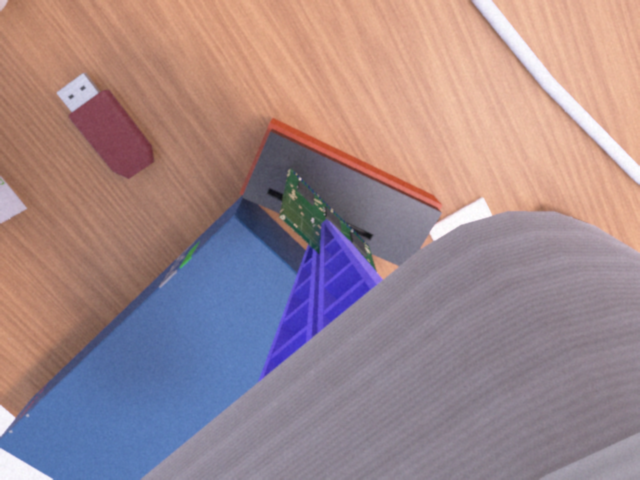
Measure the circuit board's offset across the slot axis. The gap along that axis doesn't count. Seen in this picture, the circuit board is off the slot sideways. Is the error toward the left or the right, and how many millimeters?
Toward the right, 3.8 mm
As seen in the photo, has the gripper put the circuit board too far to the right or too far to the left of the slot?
It has put it too far to the right.
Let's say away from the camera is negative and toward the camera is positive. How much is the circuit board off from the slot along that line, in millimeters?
+2.5 mm
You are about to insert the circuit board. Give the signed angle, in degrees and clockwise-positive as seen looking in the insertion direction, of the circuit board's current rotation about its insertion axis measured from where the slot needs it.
+20°
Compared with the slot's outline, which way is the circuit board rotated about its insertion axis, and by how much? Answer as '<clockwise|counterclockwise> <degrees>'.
clockwise 20
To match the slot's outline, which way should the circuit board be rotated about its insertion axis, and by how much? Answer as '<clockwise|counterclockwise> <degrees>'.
counterclockwise 20
